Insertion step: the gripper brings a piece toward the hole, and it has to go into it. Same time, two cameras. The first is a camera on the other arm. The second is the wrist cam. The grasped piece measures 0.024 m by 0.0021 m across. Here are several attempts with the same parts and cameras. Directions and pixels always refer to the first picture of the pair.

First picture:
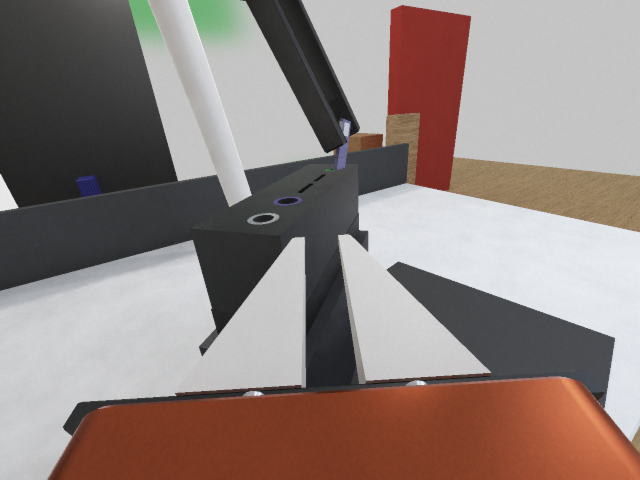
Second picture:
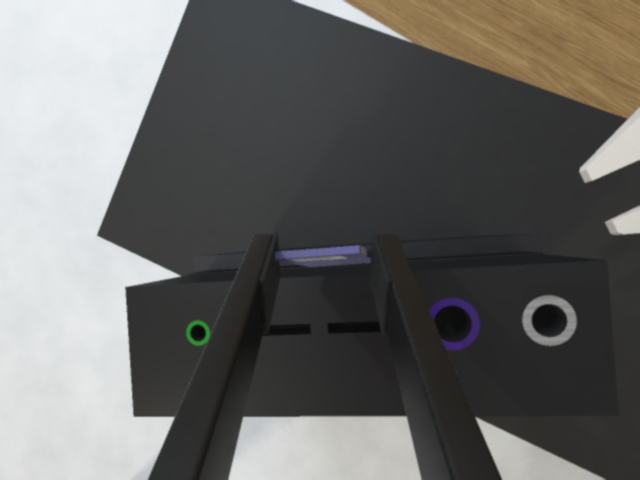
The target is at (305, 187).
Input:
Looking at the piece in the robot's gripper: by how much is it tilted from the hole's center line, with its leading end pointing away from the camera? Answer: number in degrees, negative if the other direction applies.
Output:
-5
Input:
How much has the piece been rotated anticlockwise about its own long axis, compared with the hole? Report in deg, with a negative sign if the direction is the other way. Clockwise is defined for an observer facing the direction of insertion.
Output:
0
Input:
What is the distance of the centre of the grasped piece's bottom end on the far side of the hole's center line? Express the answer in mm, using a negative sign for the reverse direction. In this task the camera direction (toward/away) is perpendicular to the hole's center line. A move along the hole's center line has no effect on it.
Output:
-4.5
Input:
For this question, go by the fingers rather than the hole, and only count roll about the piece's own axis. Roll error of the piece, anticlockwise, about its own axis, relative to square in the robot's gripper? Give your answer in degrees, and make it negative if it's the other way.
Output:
3
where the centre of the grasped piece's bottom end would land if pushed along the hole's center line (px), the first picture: (340, 187)

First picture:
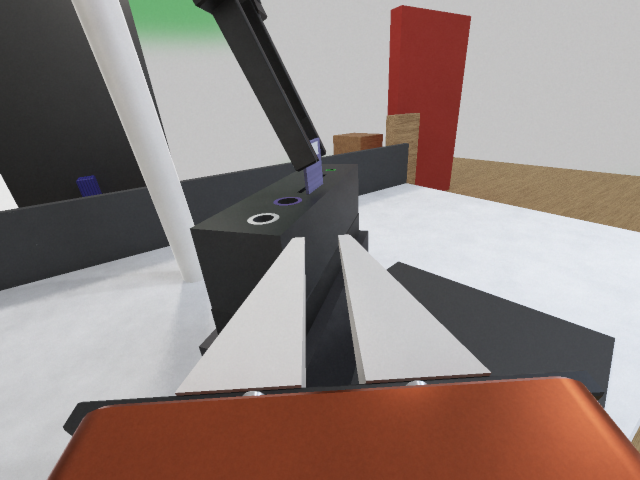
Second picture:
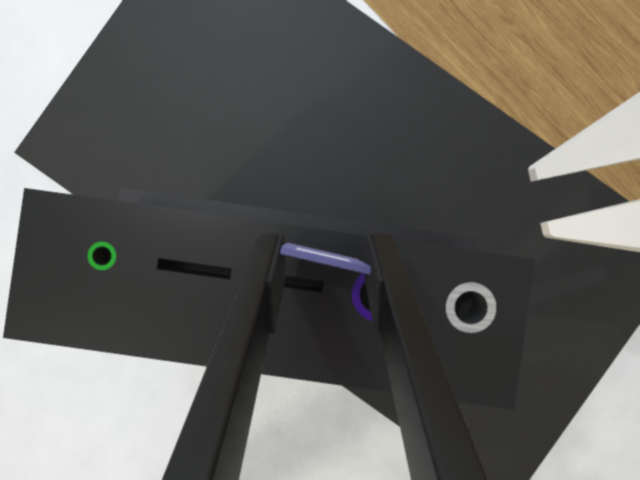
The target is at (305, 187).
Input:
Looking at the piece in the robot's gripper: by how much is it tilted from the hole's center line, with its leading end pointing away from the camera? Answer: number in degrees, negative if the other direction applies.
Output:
3
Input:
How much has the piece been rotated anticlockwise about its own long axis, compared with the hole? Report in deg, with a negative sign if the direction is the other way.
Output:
-5
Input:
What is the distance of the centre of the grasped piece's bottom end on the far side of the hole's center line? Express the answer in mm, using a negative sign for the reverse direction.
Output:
-14.2
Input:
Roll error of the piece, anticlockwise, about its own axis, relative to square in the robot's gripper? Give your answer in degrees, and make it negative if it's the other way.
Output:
-13
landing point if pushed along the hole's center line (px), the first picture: (315, 192)
